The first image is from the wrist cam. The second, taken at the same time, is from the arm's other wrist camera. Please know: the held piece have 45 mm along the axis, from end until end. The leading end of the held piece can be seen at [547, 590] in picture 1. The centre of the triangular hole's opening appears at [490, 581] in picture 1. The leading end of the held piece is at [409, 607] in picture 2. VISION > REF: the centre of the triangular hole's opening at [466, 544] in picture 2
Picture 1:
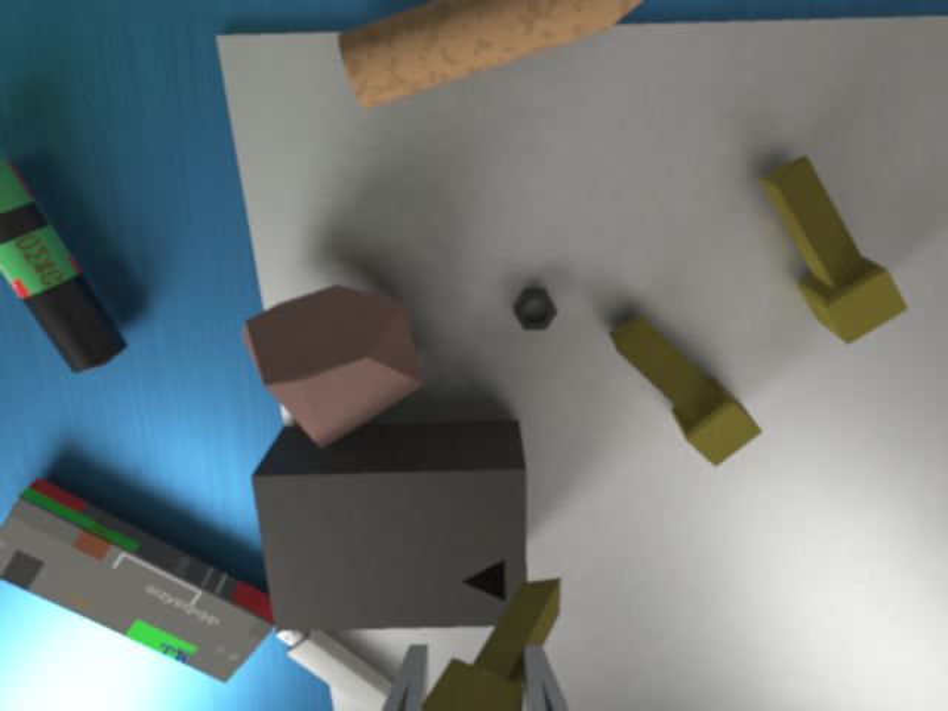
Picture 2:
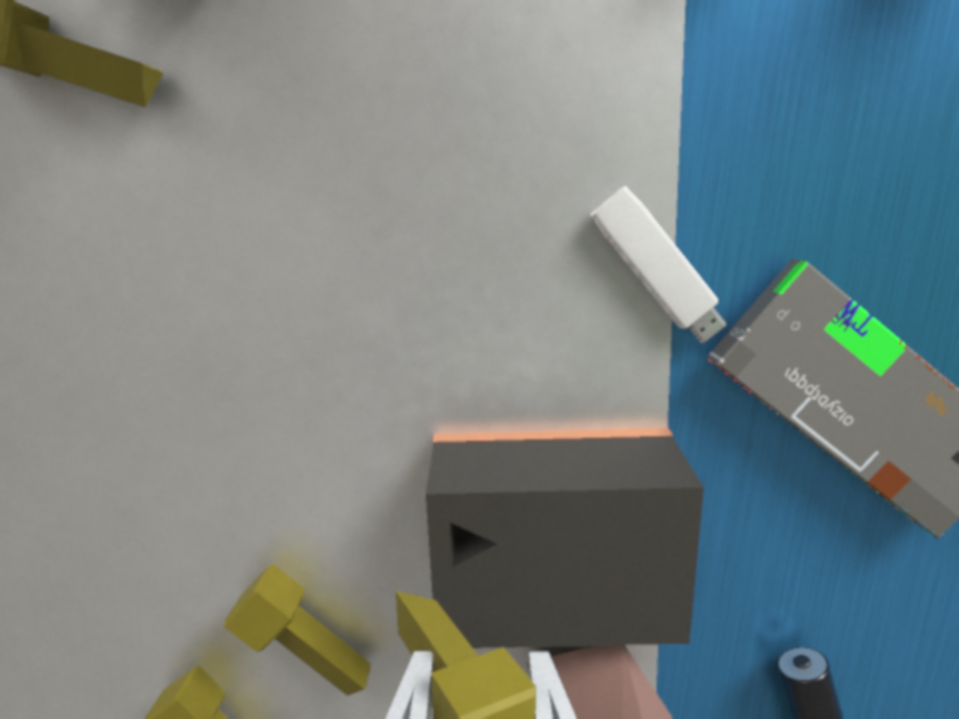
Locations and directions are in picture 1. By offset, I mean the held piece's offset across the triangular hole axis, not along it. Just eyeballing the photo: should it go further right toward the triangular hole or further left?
It should go further left.

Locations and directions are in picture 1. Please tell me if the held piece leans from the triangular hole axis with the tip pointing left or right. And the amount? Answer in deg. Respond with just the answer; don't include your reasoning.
right, 28 degrees

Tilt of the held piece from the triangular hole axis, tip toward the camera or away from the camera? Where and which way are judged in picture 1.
toward

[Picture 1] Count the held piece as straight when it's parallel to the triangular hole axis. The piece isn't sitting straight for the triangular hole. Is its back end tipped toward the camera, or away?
Away

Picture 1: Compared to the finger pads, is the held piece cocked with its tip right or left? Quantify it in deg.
right, 27 degrees

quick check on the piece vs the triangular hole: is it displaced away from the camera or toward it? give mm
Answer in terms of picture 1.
toward the camera, 6.6 mm

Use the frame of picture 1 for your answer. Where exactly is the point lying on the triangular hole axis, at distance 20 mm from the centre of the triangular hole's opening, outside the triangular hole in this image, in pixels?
[492, 639]

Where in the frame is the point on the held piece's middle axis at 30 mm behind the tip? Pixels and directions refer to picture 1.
[490, 693]

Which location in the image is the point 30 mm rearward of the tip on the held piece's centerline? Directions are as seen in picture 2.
[465, 689]

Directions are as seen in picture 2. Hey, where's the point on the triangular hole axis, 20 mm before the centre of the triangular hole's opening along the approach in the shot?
[464, 599]

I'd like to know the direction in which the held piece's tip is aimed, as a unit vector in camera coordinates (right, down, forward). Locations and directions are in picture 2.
[-0.45, -0.20, 0.87]

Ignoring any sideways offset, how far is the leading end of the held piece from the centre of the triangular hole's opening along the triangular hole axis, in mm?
13.2 mm

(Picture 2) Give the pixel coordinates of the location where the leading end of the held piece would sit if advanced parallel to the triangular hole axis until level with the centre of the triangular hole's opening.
[414, 571]

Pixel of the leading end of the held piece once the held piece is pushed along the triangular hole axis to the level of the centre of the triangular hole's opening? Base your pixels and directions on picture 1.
[542, 555]

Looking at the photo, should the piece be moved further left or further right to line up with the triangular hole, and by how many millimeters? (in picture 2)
Further right, 12.1 mm

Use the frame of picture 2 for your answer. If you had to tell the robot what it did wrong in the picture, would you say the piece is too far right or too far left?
I'd say it's too far left.
